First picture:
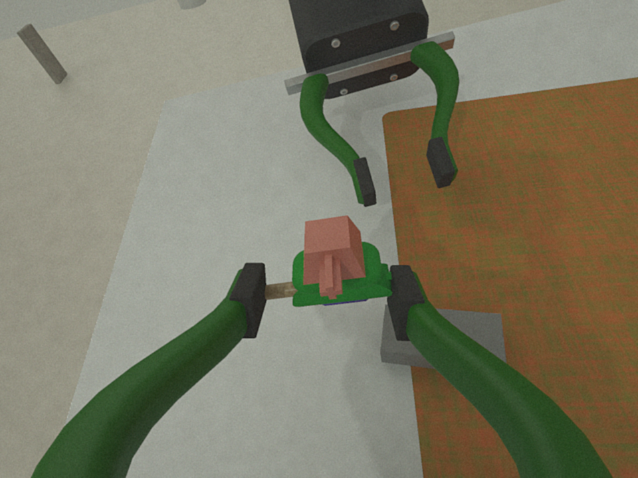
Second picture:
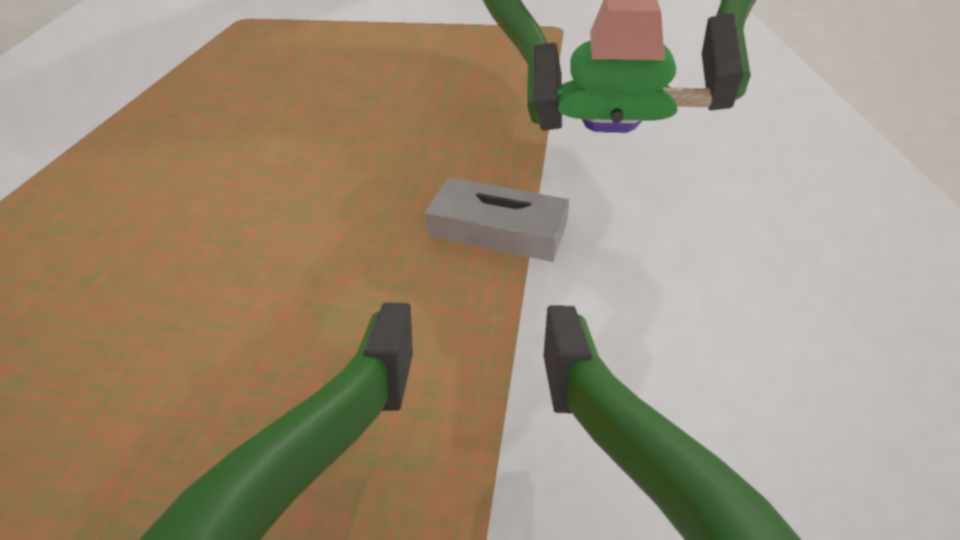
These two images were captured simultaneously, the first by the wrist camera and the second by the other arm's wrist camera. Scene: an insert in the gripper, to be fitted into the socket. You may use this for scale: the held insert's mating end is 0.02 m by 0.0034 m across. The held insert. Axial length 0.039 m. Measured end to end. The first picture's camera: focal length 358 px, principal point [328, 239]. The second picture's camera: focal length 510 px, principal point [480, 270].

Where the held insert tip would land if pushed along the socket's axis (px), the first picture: [355, 338]
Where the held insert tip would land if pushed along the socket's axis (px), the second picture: [597, 211]
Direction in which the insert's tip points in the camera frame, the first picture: [0.18, 0.64, 0.75]
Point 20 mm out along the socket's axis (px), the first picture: [441, 314]
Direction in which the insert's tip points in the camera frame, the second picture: [0.03, 0.69, 0.72]
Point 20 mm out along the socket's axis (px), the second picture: [501, 157]
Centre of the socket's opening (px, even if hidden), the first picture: [438, 337]
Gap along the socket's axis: 33.3 mm
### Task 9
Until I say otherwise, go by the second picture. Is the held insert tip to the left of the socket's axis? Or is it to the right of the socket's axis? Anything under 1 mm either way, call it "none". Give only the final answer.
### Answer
Right
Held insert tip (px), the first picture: [345, 300]
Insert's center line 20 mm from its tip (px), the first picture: [336, 270]
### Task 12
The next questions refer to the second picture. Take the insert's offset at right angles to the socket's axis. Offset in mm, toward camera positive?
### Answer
2.2 mm
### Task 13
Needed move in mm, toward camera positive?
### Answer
-2.2 mm
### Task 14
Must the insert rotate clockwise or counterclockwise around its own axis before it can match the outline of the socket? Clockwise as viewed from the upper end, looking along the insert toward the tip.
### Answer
Clockwise
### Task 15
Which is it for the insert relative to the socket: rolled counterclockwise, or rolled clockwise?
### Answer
Counterclockwise
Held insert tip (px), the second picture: [610, 130]
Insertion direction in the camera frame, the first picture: [0.17, 0.64, 0.75]
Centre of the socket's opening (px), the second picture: [502, 202]
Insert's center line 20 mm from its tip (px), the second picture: [621, 70]
